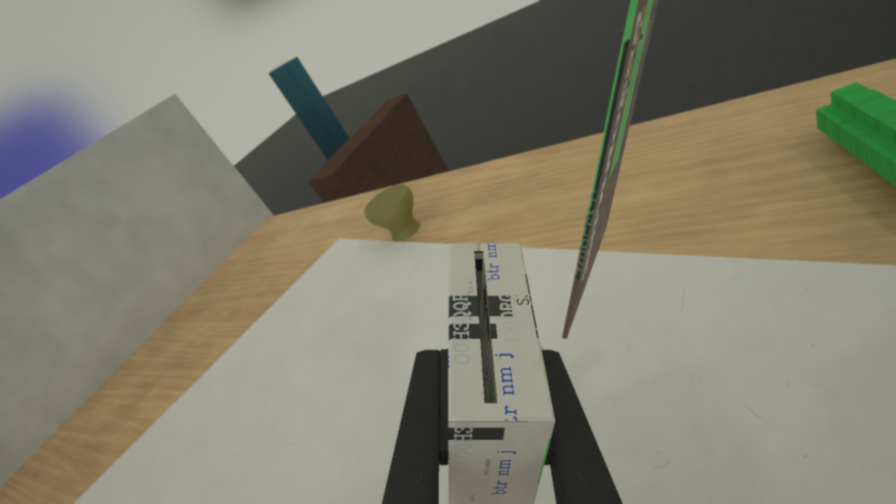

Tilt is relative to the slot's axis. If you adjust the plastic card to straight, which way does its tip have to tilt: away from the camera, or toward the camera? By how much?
Away from the camera, 11.7 degrees
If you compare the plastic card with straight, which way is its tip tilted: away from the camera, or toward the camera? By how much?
Toward the camera, 11.7 degrees
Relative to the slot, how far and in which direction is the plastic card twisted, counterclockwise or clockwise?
It's twisted 24.0° clockwise.
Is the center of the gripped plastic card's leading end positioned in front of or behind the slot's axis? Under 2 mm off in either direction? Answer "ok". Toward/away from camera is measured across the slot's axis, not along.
In front
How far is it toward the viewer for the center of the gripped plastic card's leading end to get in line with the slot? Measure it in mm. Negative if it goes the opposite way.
-6.3
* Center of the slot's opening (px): (483, 314)
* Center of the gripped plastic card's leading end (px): (588, 272)
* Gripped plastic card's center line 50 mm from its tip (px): (642, 26)
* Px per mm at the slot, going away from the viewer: 2.6
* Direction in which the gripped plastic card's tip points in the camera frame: [-0.05, 0.89, 0.46]
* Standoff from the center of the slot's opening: 25.6 mm
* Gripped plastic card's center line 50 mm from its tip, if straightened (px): (646, 35)
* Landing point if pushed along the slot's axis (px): (570, 347)
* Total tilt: 11.8°
